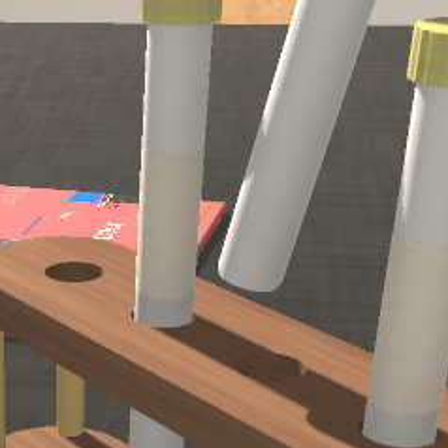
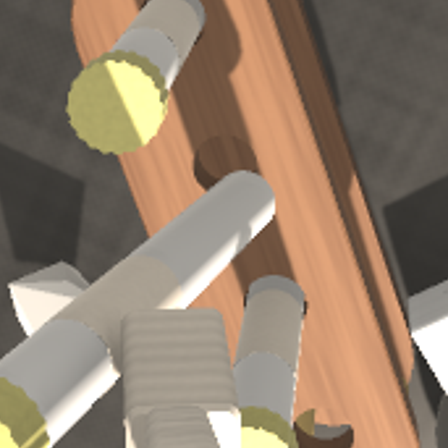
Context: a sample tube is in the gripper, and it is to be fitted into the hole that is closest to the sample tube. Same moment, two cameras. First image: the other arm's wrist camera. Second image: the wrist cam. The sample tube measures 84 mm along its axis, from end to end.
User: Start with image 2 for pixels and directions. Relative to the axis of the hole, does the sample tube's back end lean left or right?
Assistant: left

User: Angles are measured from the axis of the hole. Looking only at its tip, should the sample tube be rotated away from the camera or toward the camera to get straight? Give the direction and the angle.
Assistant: Toward the camera, 2°

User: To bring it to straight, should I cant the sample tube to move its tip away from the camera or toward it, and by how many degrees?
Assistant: Tip toward the camera, 2°

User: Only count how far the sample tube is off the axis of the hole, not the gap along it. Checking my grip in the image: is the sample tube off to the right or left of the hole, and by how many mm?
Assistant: Right, 4.2 mm

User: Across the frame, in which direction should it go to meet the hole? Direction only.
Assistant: left

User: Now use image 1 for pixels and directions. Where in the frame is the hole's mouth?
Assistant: [269, 366]

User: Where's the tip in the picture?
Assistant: [247, 279]

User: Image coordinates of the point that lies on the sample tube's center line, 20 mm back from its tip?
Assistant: [296, 127]

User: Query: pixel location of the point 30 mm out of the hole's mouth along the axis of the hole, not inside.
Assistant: [293, 144]

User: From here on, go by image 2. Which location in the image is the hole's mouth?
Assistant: [225, 166]

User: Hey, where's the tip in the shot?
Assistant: [246, 199]

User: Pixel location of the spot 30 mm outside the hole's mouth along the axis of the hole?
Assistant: [201, 240]

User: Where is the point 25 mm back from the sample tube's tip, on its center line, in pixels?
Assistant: [190, 250]

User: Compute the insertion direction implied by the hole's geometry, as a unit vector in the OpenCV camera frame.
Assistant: [0.21, -0.32, 0.92]

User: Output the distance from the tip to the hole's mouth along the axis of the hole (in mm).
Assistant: 12.8 mm

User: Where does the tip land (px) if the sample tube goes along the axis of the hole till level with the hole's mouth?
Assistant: [253, 170]

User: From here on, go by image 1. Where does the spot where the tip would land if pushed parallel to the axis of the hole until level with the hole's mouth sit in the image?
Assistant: [239, 369]
